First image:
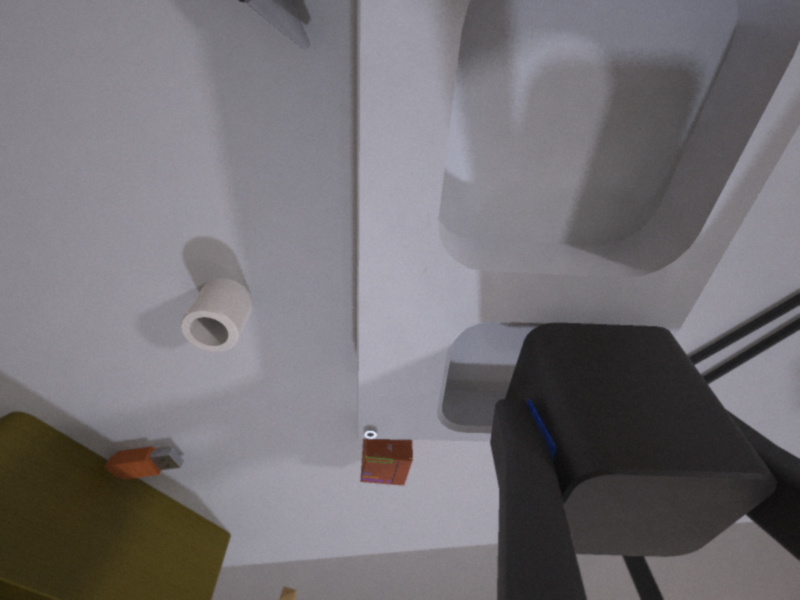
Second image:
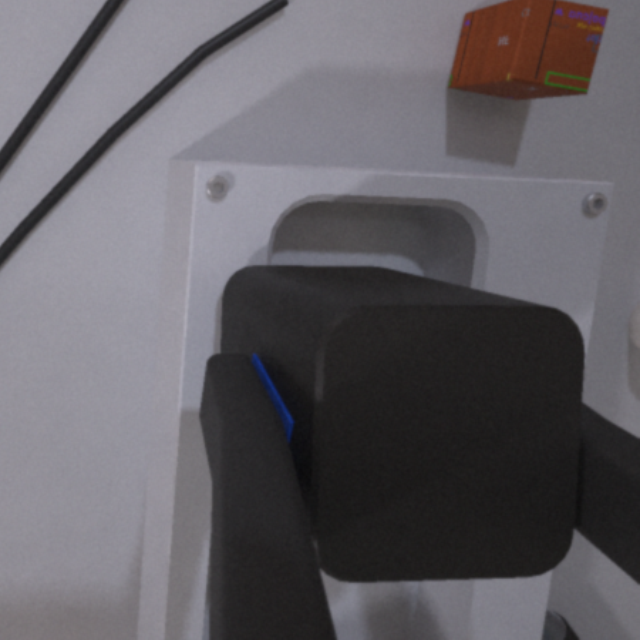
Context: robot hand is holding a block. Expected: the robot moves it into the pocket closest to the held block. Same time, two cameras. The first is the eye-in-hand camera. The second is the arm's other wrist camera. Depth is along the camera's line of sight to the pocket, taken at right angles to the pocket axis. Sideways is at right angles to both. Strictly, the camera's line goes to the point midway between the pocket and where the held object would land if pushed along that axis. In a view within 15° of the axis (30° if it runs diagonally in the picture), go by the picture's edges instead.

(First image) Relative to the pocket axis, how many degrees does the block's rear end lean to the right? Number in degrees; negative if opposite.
-3

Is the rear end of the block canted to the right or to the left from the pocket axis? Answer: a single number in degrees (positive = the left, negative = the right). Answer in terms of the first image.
+3

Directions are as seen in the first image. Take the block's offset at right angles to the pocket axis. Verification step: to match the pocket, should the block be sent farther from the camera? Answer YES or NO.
YES

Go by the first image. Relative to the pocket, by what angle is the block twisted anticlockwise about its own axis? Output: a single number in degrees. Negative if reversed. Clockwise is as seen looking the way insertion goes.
+1

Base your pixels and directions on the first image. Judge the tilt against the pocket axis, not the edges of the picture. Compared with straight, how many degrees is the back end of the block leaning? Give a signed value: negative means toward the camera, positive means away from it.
+3°

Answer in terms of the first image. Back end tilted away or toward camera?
away

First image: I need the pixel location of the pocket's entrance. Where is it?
(519, 384)

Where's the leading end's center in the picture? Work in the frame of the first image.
(581, 372)

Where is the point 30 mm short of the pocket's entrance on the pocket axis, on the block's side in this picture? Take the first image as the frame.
(544, 457)

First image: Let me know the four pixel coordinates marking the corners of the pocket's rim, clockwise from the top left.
(457, 325), (616, 331), (568, 432), (439, 428)

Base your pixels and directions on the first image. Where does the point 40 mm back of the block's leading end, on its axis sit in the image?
(630, 488)

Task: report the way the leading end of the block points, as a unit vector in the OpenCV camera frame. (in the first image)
[0.01, -0.64, 0.77]

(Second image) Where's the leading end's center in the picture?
(311, 359)

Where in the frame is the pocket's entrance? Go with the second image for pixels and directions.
(373, 308)

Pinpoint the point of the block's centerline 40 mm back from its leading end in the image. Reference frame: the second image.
(418, 426)

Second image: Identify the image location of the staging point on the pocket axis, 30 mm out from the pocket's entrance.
(454, 350)

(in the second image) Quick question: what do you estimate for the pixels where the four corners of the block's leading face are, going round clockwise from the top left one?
(225, 267), (402, 269), (394, 447), (219, 449)

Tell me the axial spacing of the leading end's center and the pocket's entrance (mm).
5.1 mm

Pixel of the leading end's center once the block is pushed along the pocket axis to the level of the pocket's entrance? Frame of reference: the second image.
(302, 351)

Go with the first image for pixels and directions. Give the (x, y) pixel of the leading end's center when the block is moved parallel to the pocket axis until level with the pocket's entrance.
(575, 362)

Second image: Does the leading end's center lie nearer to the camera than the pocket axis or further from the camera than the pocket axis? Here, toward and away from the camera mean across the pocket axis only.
Nearer

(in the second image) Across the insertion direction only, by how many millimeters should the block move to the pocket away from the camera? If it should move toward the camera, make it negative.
+8.8 mm

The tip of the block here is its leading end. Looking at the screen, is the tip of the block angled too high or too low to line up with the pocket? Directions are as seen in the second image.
Too low

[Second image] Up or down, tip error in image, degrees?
Down 4°
